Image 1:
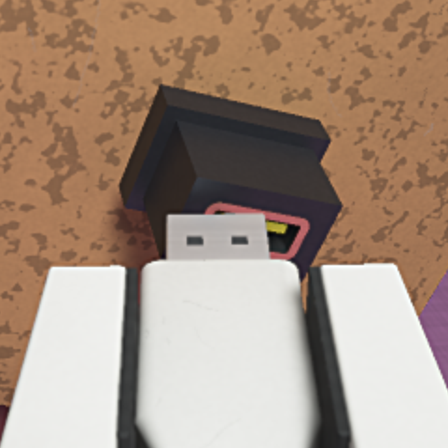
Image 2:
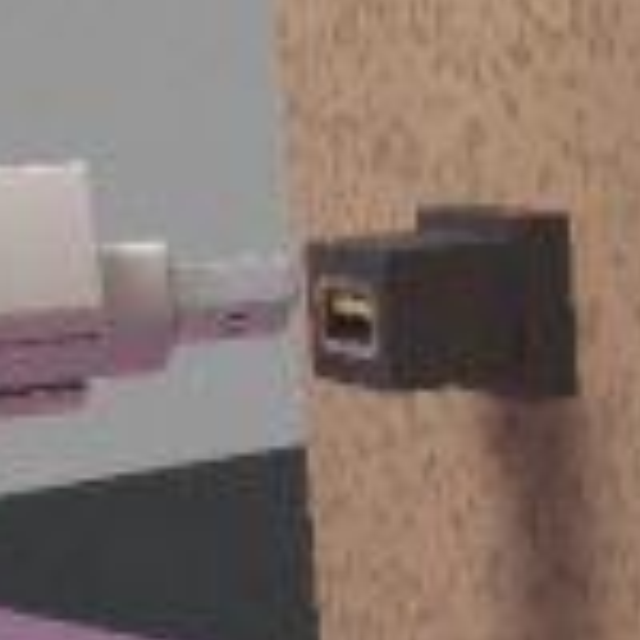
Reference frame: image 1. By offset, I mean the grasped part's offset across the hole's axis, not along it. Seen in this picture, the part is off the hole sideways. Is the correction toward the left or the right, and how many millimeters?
Toward the right, 4.1 mm

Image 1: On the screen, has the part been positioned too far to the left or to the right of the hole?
It has been positioned too far to the left.

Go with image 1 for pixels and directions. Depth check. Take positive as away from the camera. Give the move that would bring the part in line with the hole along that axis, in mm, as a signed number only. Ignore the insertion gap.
+5.8

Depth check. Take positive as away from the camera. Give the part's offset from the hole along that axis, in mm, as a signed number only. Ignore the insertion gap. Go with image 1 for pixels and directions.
-5.8

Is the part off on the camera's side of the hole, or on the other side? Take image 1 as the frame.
the camera's side

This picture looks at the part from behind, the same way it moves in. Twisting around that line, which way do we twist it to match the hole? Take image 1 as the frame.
Clockwise.

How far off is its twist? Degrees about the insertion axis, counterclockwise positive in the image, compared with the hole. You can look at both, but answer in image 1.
+21

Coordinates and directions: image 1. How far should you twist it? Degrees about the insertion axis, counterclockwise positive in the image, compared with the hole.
-21

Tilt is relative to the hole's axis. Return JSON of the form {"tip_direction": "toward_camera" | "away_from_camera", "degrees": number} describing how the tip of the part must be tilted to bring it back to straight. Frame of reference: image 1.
{"tip_direction": "toward_camera", "degrees": 7}

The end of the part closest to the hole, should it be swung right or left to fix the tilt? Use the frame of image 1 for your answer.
It should be swung left.
